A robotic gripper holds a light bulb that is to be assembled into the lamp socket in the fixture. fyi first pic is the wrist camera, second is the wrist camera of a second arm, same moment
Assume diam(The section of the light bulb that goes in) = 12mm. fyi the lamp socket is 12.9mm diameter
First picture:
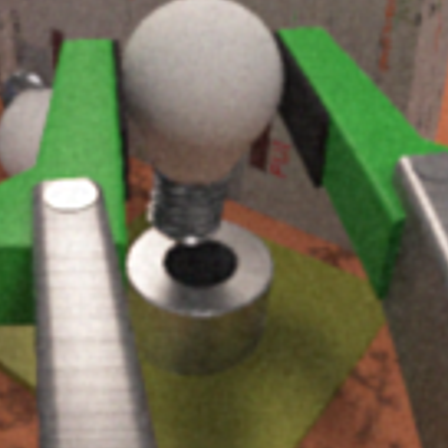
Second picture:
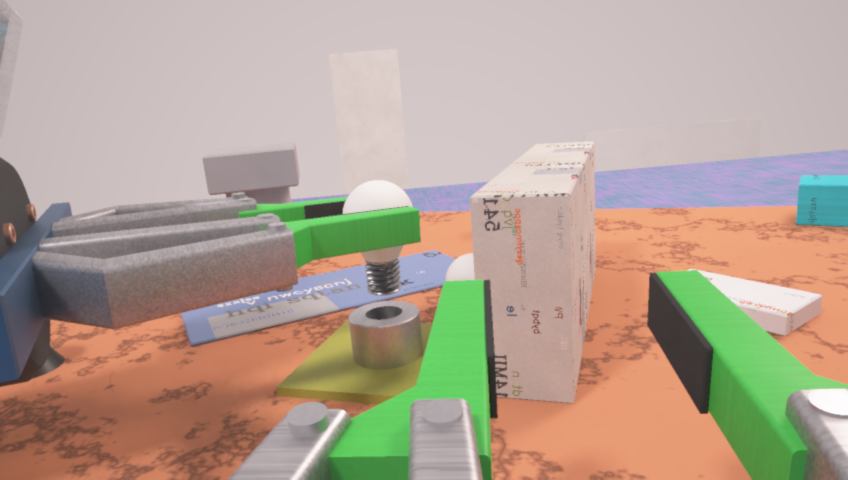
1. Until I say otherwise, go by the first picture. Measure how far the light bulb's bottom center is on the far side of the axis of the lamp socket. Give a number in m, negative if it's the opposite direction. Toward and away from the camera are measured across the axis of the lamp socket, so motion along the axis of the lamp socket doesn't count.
0.001

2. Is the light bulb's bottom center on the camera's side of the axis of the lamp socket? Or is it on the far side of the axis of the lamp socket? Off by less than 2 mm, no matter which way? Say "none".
none

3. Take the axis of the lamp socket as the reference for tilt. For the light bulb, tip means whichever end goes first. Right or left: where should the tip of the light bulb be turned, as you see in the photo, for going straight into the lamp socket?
right

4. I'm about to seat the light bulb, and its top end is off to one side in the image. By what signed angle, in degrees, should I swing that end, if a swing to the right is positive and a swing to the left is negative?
-3.6°
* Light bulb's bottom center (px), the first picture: (185, 221)
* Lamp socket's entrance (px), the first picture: (200, 261)
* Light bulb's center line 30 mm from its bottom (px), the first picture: (203, 54)
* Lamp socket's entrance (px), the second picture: (383, 312)
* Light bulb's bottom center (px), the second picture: (384, 289)
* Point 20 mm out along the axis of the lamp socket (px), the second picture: (378, 256)
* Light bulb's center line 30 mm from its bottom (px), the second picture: (377, 205)
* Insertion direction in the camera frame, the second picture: [0.08, 0.96, 0.25]
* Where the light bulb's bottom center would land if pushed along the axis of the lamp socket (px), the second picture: (386, 309)
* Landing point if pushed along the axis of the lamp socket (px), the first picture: (183, 255)
